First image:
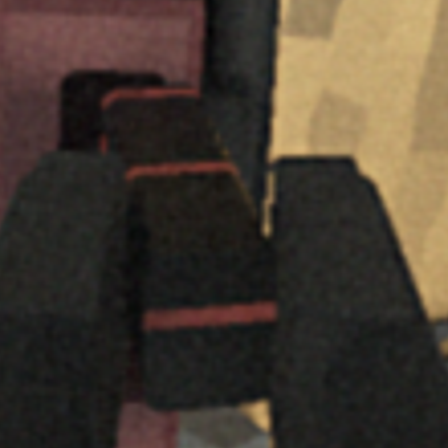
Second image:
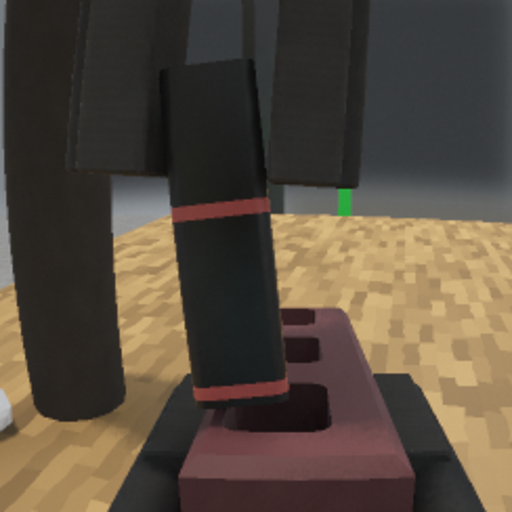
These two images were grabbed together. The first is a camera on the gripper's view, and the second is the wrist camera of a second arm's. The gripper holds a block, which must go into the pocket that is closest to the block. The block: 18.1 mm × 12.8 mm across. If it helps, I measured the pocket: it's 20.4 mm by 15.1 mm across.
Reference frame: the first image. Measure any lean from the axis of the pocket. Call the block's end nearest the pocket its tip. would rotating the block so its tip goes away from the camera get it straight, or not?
yes
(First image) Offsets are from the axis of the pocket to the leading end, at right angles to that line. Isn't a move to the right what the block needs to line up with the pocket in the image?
No
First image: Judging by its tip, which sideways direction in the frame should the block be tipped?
Right
